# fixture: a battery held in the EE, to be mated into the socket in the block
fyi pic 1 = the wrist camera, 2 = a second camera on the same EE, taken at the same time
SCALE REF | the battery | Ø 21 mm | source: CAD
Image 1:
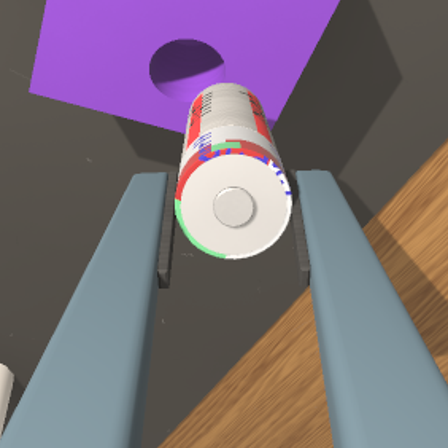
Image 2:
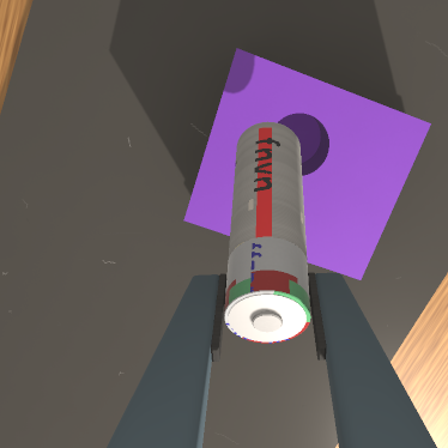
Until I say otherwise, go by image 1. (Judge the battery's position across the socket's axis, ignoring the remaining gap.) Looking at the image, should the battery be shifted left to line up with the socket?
Yes
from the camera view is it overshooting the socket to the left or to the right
to the right
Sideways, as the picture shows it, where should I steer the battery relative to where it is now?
Further left
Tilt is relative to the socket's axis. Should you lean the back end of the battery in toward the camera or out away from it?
away
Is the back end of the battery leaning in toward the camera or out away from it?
toward
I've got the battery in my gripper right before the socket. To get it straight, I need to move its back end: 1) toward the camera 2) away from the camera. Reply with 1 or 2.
2
